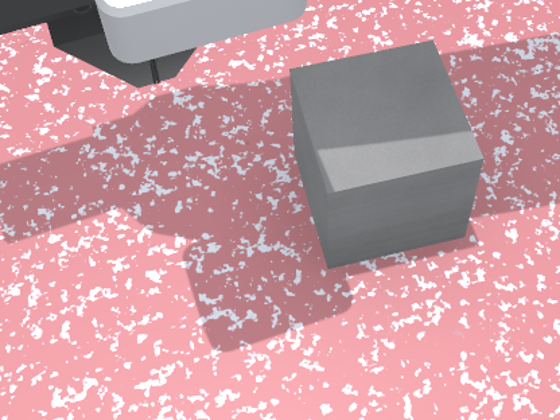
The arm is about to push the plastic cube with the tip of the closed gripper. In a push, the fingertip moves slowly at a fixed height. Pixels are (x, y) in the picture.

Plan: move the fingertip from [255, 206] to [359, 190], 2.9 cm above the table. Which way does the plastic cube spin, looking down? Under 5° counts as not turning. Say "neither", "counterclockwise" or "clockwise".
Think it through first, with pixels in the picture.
In the picture, it goes mostly right.
The center of mass is at [380, 155].
The push's line passes below the center of mass.
Pushing right, below the center of mass, turns it counterclockwise.
Answer: counterclockwise
